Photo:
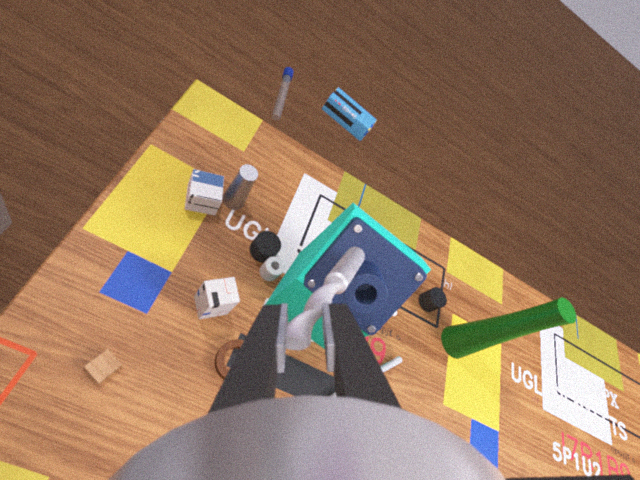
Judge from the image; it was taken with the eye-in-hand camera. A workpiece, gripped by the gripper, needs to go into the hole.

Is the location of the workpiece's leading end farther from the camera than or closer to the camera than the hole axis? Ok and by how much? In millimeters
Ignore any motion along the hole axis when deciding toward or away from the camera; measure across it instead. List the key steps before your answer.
Leading end at [355, 255], hole at [365, 294]
Gap along the axis ≈ 6.2 mm
Pushed straight in, it lands at [355, 252]
Its miss has a component of 43.6 px closer to the camera
Scale that way ≈ 1.54 px/mm
Offset = 43.6 / 1.54 = 28.3 mm
So: closer, 28.3 mm
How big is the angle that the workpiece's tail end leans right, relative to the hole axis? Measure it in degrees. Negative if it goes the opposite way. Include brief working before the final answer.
Leading end at [355, 255]
50 mm back along its center line: [333, 286]
If it were straight, that would be at [362, 284]
The difference has a component of 28.4 px left
At about 2.11 px/mm, that's 28.4 / 2.11 = 13.5 mm
Its tail end leans asin(13.5 / 50) = 16° that way, so its leading end points right
So: -16
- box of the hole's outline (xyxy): [354, 284, 376, 305]
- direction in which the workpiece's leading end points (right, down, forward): [0.30, -0.26, 0.92]
